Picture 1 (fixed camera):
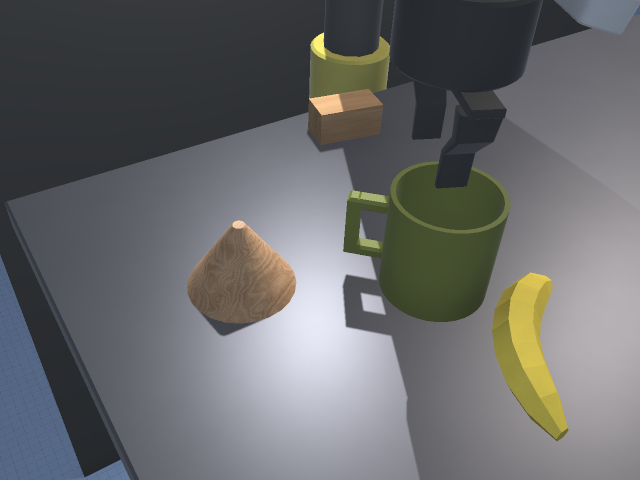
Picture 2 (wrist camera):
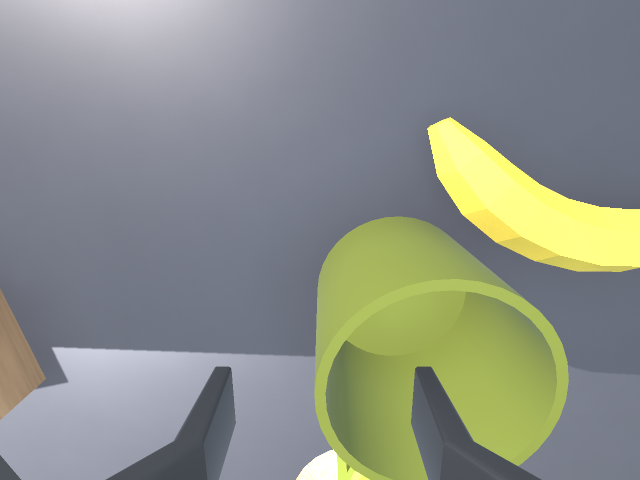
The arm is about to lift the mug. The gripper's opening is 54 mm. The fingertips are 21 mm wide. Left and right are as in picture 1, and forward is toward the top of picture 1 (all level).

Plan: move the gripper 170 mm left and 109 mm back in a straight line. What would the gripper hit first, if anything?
Nothing
